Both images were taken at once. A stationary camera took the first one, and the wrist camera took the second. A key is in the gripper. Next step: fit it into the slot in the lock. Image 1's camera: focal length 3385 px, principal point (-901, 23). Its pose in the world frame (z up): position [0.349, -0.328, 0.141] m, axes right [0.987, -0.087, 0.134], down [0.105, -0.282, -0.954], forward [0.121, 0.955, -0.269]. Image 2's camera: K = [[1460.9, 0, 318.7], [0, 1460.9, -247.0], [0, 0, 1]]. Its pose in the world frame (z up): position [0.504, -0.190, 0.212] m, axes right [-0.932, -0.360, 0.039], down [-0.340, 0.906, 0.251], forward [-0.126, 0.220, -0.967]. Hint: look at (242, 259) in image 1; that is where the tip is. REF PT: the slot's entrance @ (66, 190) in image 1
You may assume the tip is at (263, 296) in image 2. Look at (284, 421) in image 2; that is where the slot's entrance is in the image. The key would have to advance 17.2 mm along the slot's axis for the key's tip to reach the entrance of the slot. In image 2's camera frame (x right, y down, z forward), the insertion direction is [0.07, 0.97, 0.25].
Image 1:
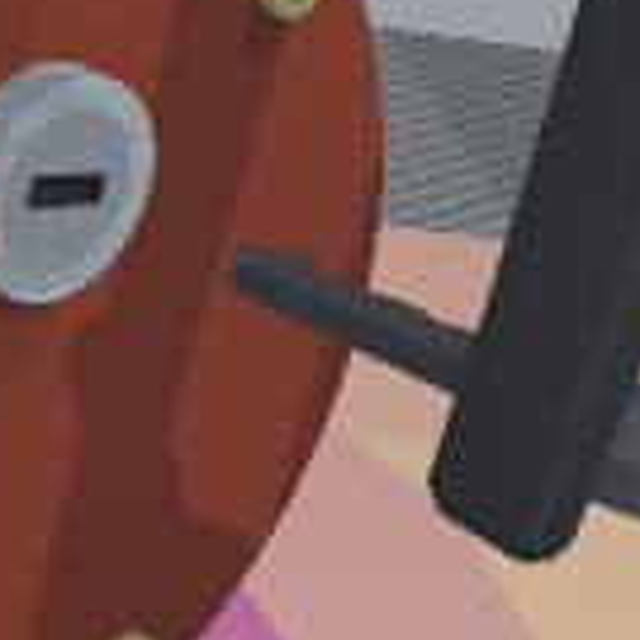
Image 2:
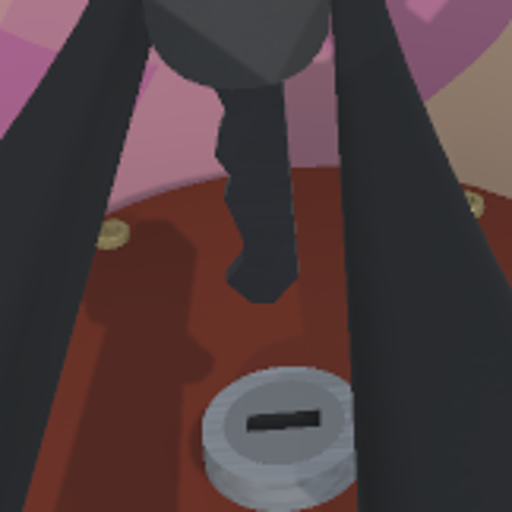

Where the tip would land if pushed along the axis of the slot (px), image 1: (76, 182)

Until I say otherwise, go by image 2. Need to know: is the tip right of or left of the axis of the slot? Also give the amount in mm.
1 mm left

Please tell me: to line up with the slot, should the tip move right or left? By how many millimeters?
1 mm right
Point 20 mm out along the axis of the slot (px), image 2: (271, 271)
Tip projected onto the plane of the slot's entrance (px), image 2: (275, 425)

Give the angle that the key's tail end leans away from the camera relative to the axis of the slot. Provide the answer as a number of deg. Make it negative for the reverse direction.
0
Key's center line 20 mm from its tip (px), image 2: (250, 138)
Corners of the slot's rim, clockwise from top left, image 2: (247, 415), (320, 409), (321, 426), (247, 432)
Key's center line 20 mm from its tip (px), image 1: (458, 359)
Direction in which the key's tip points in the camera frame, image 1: [-0.50, -0.30, 0.82]
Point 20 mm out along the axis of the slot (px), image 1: (259, 281)
